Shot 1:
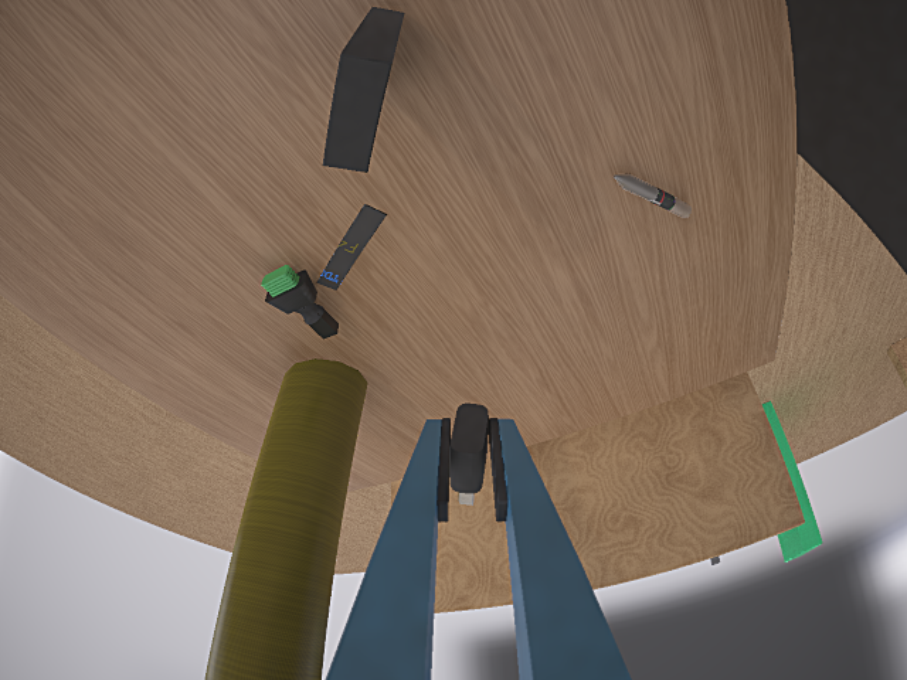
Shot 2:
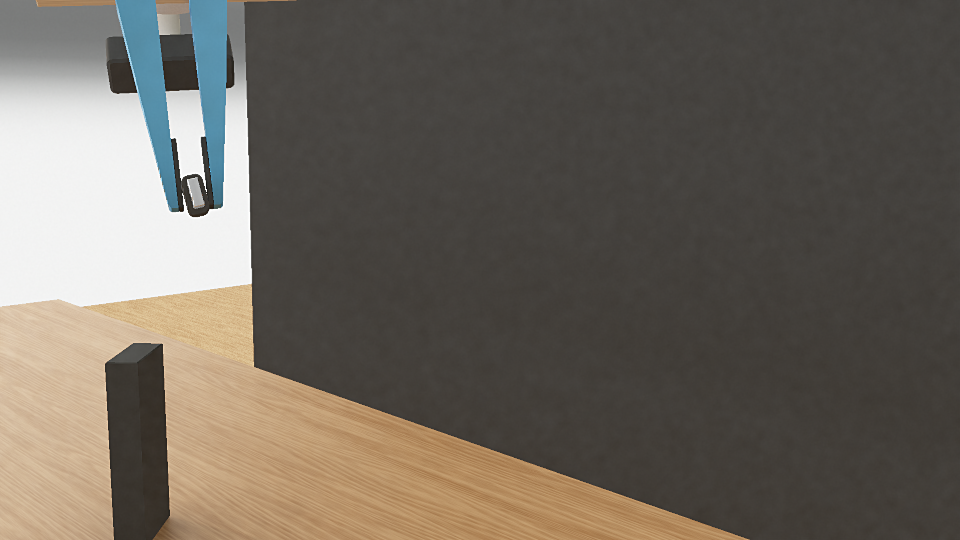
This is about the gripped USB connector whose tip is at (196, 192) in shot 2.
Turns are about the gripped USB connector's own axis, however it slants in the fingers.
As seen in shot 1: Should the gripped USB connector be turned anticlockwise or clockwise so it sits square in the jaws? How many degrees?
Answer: Anticlockwise, 8.7 deg
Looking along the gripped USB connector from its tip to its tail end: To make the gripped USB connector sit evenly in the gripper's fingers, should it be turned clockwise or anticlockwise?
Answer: Clockwise
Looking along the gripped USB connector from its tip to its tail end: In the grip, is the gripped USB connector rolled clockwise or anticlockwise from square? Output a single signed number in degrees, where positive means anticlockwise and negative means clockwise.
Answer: +8.7
